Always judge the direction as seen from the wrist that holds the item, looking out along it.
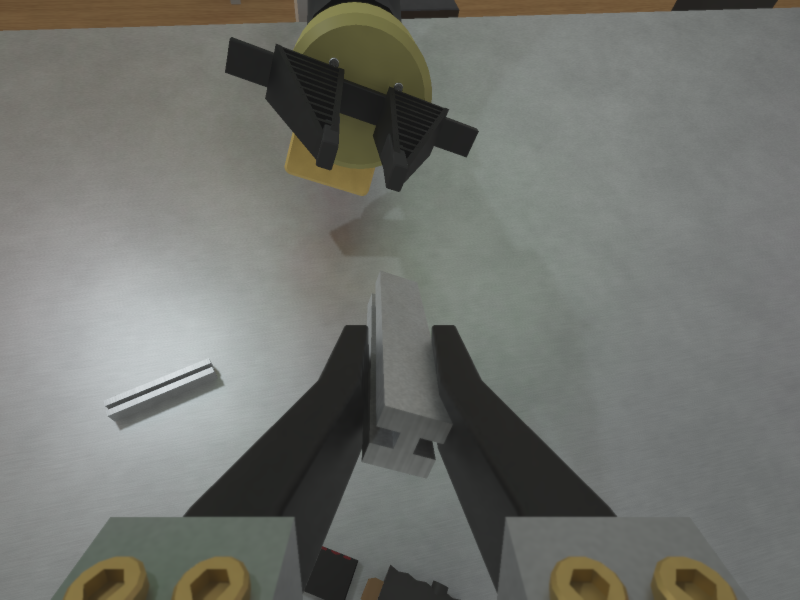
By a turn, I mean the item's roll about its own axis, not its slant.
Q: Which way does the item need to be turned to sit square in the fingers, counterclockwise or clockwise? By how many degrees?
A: 20 degrees counterclockwise
